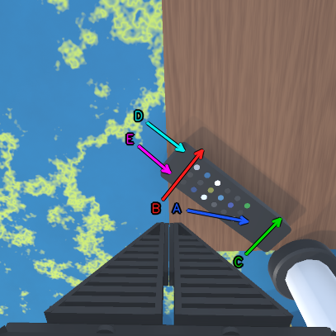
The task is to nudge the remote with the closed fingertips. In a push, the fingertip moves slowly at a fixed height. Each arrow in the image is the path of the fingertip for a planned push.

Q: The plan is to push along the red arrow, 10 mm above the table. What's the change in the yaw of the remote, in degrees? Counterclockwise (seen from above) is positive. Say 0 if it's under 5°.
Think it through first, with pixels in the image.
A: The push goes from (163, 199) to (202, 150).
In the image, it goes mostly up.
The center of mass is at (226, 199).
The push's line passes left of the center of mass.
Pushing up, left of the center of mass, turns it clockwise.
Answer: -32
